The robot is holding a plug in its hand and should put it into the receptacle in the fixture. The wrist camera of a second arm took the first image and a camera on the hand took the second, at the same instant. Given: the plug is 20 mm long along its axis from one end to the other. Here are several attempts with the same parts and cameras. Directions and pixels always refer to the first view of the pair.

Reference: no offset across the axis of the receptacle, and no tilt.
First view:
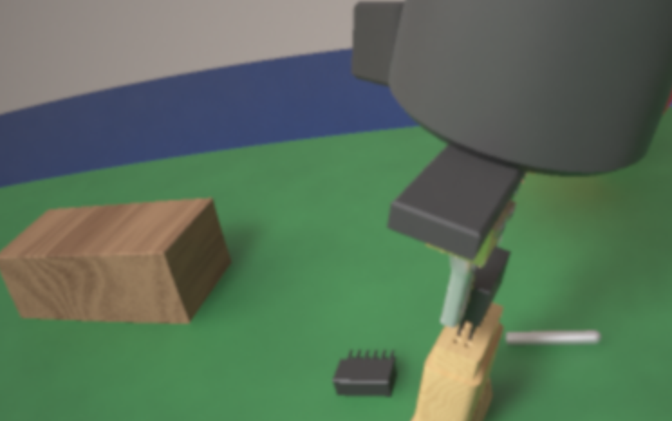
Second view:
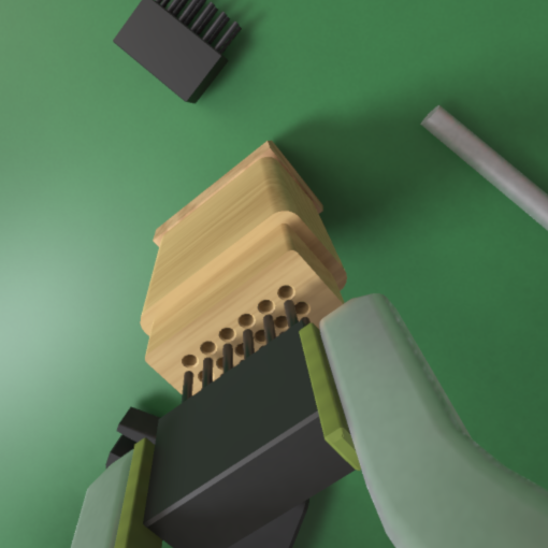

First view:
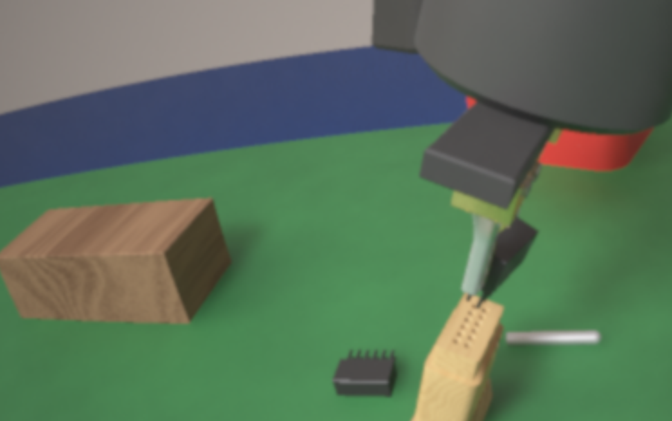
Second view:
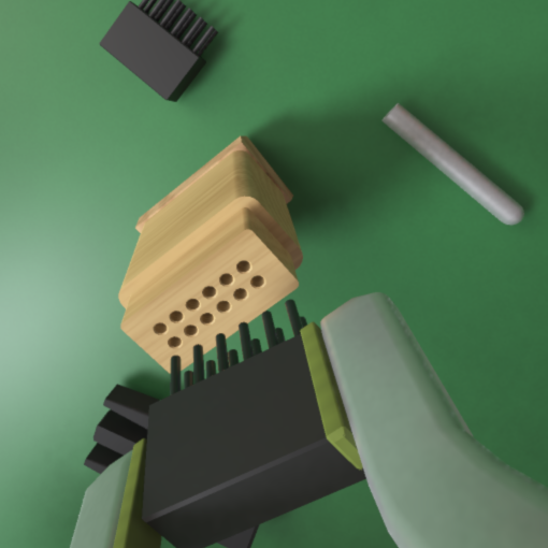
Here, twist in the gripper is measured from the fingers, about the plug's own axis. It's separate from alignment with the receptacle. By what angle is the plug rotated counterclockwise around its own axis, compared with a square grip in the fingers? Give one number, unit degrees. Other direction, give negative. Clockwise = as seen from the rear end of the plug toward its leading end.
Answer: -11

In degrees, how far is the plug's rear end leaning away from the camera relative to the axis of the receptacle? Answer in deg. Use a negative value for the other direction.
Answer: -2

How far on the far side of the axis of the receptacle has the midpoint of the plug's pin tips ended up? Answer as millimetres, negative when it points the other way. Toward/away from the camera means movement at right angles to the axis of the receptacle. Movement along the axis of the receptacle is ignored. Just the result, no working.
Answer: 4.7

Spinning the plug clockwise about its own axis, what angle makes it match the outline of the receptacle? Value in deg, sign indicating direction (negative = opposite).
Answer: -11

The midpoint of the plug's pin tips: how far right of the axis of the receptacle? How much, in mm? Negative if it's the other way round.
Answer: 1.5
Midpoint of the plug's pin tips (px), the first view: [486, 289]
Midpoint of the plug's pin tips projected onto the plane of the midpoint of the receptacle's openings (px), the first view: [479, 316]

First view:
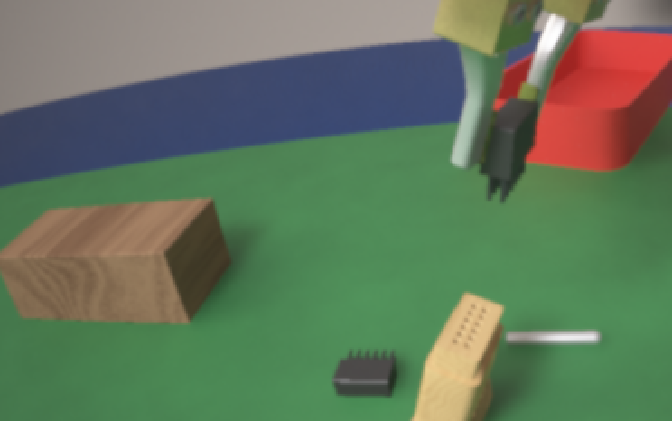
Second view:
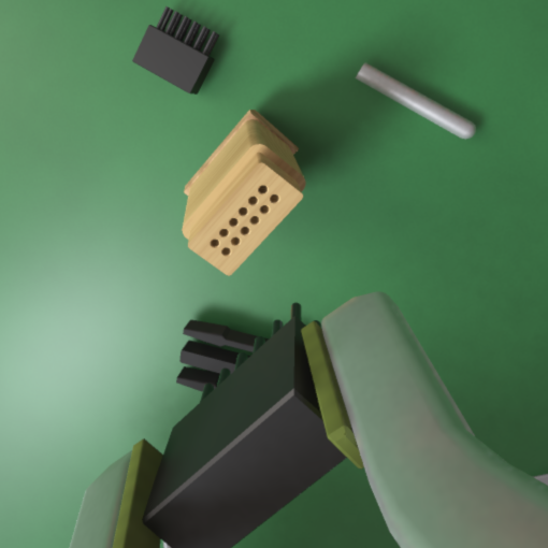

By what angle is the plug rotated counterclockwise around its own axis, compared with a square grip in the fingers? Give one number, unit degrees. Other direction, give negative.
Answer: 9

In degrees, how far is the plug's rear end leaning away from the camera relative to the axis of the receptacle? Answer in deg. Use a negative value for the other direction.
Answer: 0

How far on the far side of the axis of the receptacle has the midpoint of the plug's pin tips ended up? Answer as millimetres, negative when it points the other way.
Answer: 2.0

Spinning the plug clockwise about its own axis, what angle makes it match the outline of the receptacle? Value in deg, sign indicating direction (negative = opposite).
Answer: -2

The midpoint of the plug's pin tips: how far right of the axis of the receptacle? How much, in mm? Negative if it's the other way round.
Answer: -1.1
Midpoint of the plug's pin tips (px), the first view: [506, 185]
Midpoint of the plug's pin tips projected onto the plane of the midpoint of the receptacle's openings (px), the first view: [469, 320]

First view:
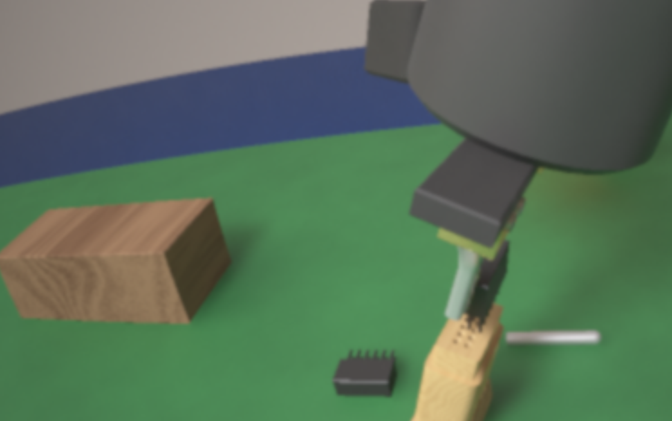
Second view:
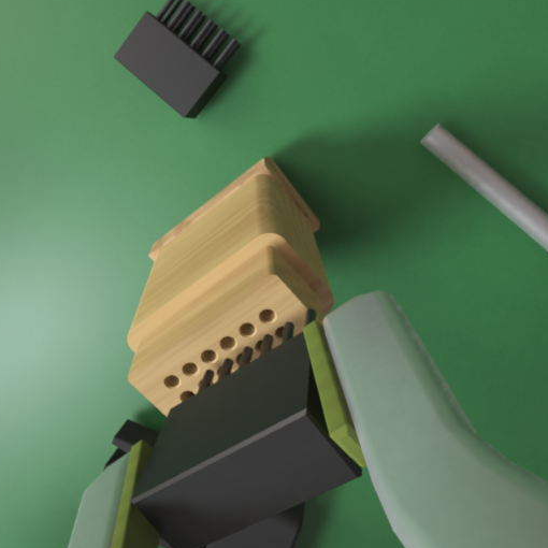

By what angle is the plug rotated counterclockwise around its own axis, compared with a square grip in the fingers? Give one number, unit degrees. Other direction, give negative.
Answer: -1

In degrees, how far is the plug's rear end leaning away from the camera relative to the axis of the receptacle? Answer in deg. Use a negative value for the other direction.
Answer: -5

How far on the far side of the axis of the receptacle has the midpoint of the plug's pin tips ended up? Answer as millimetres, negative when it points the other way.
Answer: 5.5

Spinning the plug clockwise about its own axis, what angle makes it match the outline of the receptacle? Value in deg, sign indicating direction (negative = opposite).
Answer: 0

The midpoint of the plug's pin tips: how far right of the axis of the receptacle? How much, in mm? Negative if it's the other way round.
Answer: 2.2
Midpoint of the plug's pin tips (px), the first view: [483, 310]
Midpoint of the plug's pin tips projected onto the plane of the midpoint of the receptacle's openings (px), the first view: [481, 315]

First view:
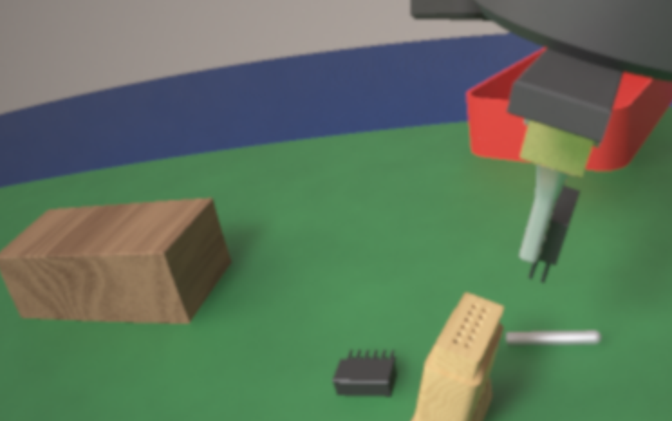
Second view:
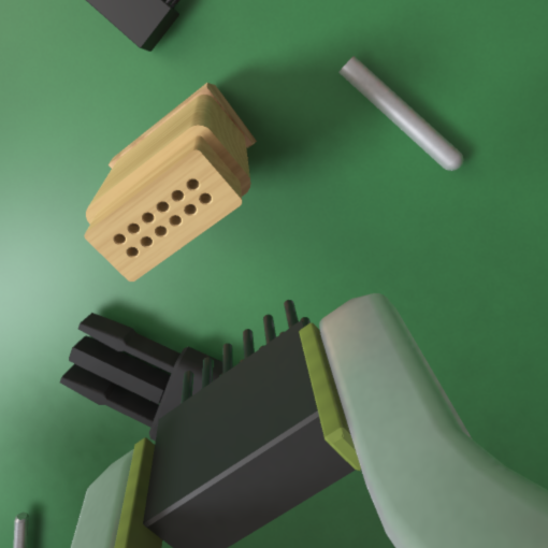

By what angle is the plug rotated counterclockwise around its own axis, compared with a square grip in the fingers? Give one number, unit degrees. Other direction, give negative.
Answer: 0

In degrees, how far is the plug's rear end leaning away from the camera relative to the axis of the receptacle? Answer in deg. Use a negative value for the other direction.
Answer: 2

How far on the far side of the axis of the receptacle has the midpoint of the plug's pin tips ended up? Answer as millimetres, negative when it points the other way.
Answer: 5.8

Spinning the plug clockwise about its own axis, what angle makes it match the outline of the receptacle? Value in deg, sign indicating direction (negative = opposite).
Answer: 2

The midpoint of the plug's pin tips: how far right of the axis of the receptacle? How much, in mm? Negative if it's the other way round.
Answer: 14.5
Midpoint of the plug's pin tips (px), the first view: [542, 263]
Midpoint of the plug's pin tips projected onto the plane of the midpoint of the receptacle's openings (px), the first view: [520, 327]
